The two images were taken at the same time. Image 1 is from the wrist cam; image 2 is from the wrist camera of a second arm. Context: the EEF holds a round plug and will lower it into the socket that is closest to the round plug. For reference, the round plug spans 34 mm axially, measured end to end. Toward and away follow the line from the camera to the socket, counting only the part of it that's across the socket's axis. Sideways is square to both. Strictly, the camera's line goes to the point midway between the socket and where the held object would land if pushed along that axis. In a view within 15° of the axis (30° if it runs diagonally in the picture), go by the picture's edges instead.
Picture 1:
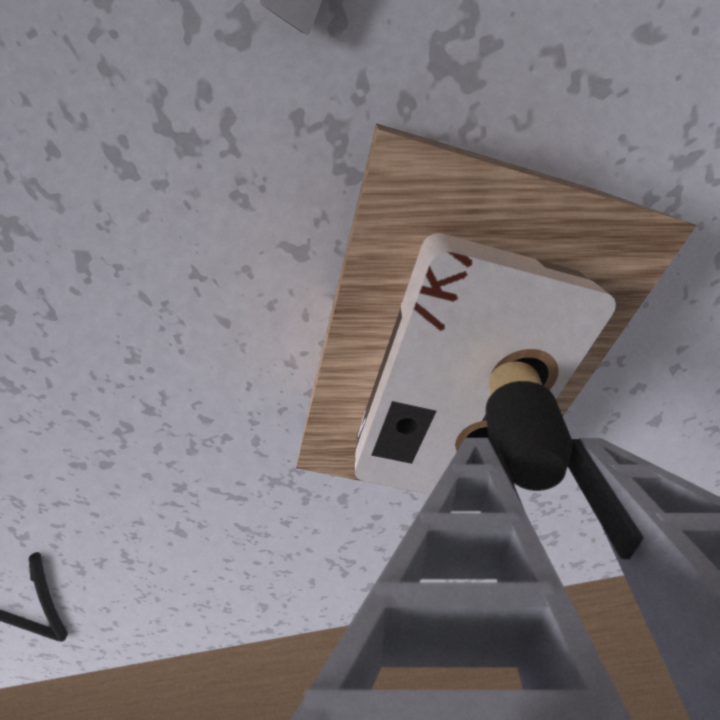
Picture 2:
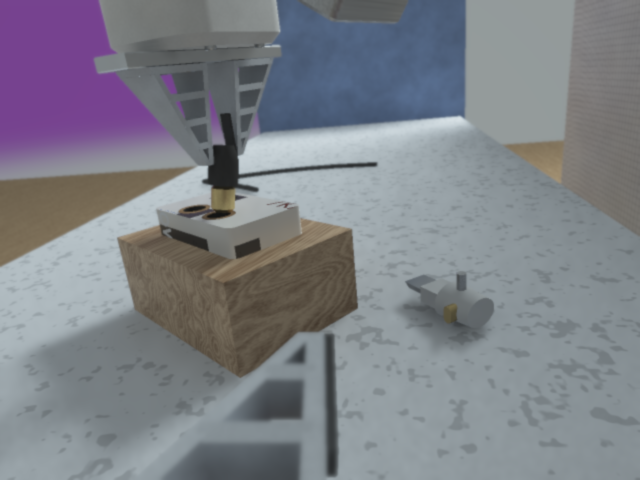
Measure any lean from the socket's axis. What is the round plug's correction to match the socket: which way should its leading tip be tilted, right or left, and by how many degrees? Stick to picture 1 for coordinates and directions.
Left, 6.4 degrees

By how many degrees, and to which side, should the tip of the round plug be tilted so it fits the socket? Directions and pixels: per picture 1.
6.4° to the left

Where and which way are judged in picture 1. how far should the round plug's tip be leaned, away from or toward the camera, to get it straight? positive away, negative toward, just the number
-8.8°

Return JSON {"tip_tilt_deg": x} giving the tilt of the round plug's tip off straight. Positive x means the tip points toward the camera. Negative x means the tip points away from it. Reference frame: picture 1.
{"tip_tilt_deg": -8.8}

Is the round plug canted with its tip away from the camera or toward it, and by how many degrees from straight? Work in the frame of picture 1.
Tip away from the camera, 8.8°

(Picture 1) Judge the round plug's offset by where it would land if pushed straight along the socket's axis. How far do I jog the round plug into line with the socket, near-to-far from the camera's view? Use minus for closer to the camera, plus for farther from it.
+2 mm

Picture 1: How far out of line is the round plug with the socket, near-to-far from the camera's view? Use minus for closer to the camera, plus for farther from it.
-2 mm

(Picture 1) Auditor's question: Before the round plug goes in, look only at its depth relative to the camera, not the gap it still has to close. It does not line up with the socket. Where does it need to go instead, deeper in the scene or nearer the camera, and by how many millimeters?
Deeper in the scene, 2 mm

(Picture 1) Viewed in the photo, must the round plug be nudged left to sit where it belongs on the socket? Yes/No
No

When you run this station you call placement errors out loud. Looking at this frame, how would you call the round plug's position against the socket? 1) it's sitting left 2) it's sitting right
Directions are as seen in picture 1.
1
